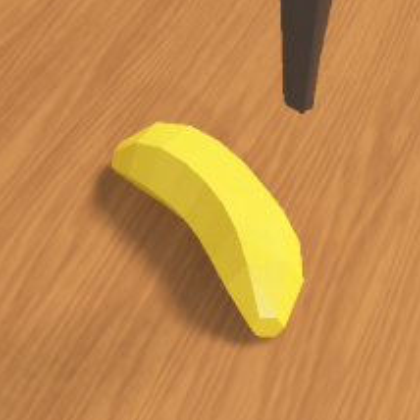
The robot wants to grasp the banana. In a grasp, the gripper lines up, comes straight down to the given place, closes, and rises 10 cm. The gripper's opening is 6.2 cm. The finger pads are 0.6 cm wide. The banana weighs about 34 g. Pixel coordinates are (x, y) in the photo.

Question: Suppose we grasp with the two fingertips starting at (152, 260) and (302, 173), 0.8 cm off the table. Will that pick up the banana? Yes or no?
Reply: Yes
